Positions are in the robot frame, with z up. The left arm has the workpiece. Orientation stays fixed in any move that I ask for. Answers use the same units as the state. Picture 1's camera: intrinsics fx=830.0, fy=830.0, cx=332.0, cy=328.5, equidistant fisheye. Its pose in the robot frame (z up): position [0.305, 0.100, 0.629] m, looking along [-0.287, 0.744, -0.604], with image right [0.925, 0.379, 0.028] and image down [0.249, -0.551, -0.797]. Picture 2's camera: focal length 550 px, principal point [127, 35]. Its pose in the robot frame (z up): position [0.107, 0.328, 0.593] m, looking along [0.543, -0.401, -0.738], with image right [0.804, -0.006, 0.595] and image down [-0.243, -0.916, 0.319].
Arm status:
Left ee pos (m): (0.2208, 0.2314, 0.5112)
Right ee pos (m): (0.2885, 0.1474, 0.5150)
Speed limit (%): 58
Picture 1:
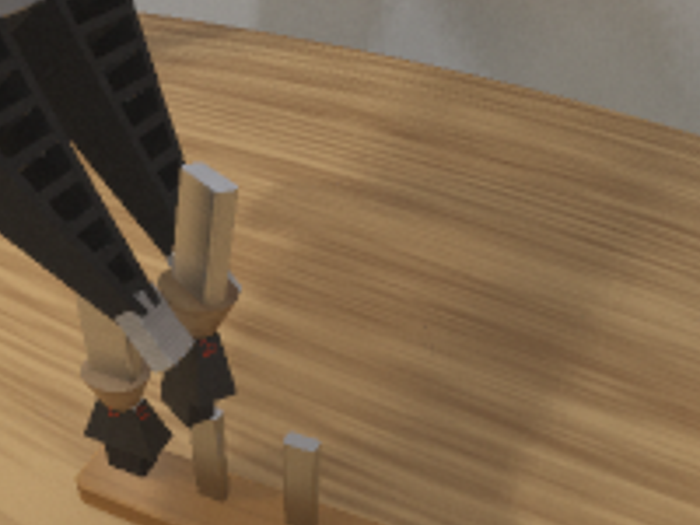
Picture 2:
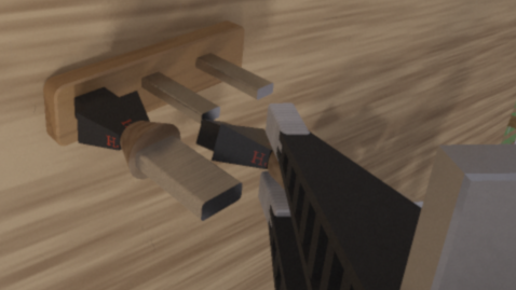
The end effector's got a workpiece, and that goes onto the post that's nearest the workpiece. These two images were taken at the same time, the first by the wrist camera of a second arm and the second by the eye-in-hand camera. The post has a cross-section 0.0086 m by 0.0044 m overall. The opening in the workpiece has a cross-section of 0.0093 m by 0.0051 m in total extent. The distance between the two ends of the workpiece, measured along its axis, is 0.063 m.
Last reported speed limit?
58%

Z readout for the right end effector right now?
0.5150 m

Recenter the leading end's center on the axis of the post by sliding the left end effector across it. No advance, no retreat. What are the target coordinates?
(0.2236, 0.2353, 0.5112)
